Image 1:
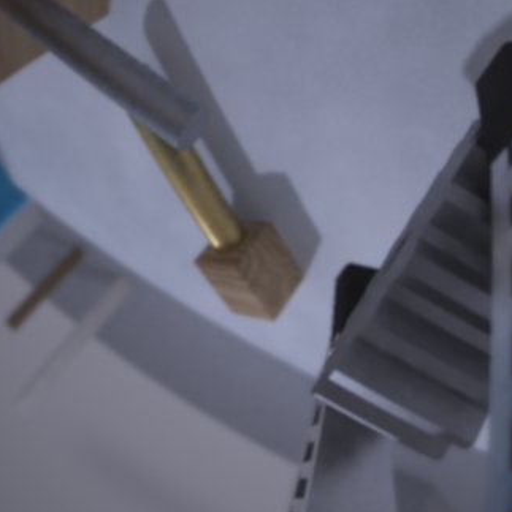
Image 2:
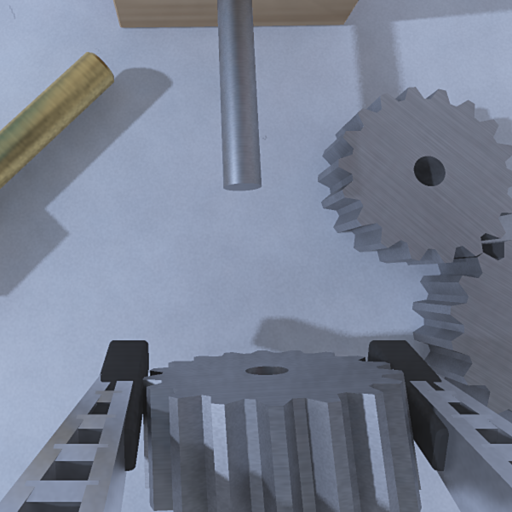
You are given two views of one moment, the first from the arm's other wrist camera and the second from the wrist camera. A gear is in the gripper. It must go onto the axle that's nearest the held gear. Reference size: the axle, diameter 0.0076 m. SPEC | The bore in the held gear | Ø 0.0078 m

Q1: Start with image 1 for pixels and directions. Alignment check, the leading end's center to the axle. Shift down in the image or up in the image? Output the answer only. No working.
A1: Down

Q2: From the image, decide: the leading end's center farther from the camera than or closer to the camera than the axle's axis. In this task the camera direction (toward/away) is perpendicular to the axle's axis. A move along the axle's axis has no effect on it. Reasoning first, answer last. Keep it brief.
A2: Image 1: leading end at [397, 251], axle at [193, 129]
Image 2: leading end at [266, 370], axle at [242, 187]
Let g be the gap along the axis, d the offset away from image 1's camera, and s the offset downward in image 1
s ≈ -1.4 mm
In image 1 it looks 31.1 mm out along the axis: 0.93 g + 0.36 d = 31.1
In image 2 it looks 3.0 mm across the axis (right is positive): -0.88 d - 0.48 s = 3.0
Solving: g = 34.5 mm, d = -2.6 mm
Answer: Closer

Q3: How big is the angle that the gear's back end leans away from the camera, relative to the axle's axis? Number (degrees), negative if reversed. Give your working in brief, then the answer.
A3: If it were straight, the gear would be seen about 95° from end-on
It's seen about 93° from end-on
Its back end leans 95 - 93 = 2° closer to the camera, so its leading end points farther from the camera
Answer: -2
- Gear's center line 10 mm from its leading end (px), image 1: [459, 287]
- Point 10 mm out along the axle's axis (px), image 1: [247, 166]
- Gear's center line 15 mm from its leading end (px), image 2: [274, 462]
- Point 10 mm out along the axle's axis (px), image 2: [244, 237]
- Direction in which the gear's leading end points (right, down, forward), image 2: [-0.05, -0.97, 0.22]
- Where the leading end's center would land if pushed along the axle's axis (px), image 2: [257, 186]
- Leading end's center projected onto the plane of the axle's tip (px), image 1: [194, 117]

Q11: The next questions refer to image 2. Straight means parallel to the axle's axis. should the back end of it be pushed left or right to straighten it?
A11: left
